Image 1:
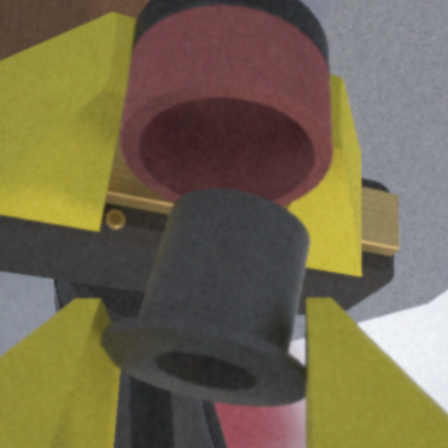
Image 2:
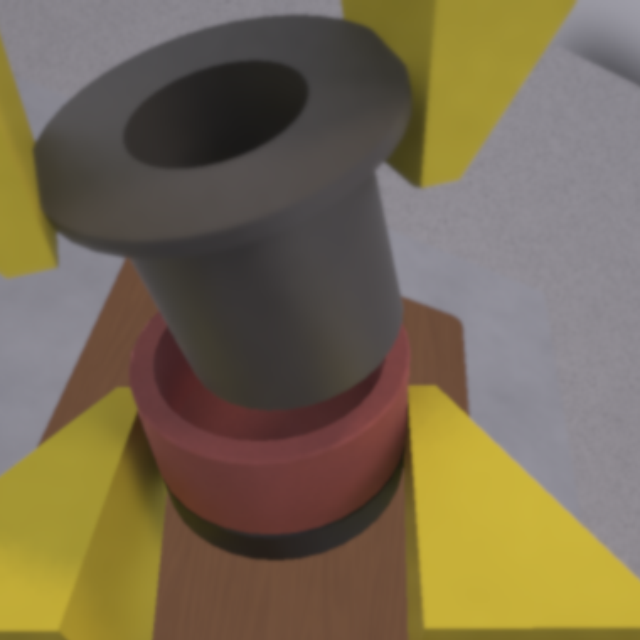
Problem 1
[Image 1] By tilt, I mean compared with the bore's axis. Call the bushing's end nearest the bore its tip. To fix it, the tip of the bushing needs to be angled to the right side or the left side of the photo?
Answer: It needs to be angled to the left side.
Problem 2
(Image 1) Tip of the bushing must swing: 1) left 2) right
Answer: 1
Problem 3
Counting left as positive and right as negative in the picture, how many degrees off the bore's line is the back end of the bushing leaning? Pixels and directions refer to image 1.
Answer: 11°
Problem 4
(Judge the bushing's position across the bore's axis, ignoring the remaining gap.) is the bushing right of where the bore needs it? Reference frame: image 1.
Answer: yes
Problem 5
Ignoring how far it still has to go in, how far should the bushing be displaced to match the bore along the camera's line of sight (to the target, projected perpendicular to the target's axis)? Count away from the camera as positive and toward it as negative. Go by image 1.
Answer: -7.9 mm
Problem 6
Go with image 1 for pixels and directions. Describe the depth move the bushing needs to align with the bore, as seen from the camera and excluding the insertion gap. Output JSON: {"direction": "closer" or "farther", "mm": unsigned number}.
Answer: {"direction": "closer", "mm": 7.9}
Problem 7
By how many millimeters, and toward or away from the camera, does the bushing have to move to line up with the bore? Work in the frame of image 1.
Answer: 7.9 mm toward the camera.
